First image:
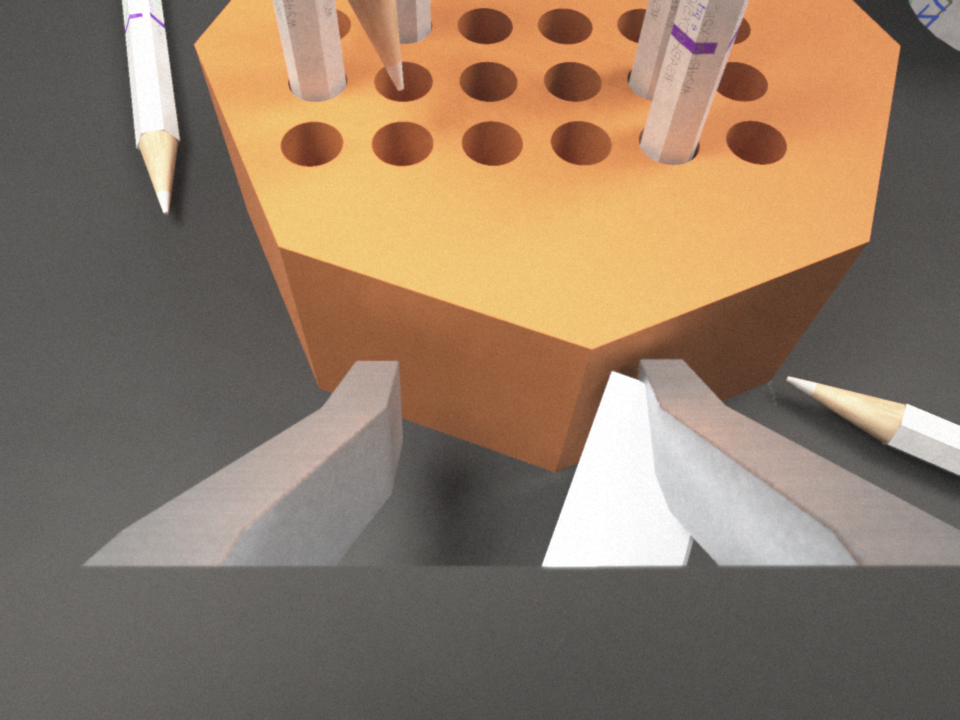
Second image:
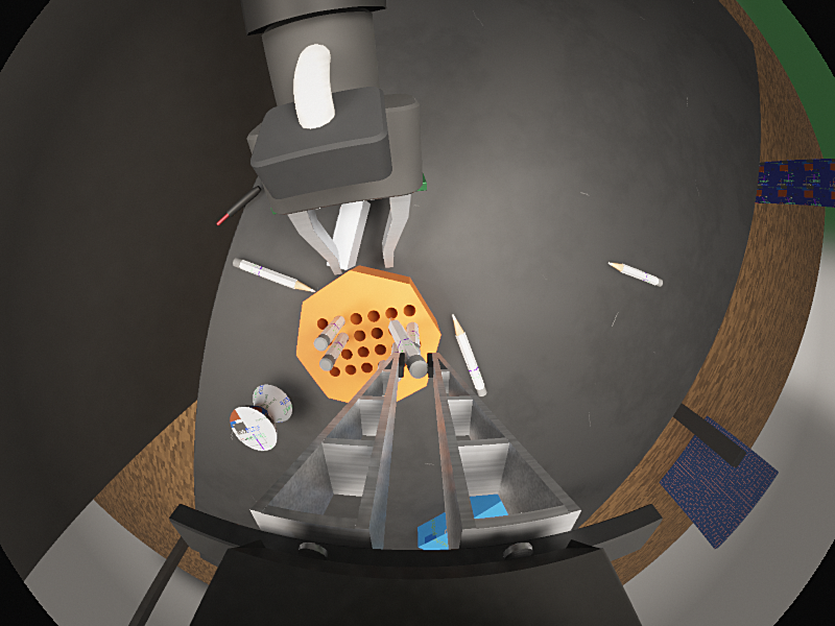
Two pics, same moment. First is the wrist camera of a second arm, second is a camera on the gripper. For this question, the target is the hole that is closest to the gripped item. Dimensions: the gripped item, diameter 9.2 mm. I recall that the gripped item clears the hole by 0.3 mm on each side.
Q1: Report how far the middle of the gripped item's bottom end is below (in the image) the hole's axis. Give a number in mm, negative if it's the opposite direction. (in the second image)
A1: 1.0

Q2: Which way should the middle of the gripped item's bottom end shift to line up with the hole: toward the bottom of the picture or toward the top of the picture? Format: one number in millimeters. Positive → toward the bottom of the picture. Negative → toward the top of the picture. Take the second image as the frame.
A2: -1.0

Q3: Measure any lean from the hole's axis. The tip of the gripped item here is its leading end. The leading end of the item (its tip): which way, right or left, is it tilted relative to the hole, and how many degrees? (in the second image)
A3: Left, 12°

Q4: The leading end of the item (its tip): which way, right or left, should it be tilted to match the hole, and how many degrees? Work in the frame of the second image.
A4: Right, 12°

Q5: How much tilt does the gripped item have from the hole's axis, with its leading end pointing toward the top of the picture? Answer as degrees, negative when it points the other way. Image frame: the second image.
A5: 0
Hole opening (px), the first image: [402, 143]
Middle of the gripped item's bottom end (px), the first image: [400, 88]
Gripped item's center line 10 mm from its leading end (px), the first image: [382, 29]
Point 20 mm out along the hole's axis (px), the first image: [395, 34]
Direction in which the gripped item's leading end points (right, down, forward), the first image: [0.17, 0.52, 0.83]
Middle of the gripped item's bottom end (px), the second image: [390, 318]
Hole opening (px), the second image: [391, 313]
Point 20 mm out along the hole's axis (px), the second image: [389, 320]
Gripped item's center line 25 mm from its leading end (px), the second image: [396, 328]
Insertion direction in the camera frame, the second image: [-0.02, -0.23, 0.97]
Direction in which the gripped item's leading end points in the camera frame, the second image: [-0.22, -0.23, 0.95]
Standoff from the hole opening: 10.0 mm
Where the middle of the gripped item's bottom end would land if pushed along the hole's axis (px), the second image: [391, 314]
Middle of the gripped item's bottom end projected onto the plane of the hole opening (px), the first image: [403, 138]

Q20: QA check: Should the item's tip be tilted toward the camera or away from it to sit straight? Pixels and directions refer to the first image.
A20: The tip should be tilted 3° away from the camera.

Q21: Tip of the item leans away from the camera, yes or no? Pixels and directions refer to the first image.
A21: No
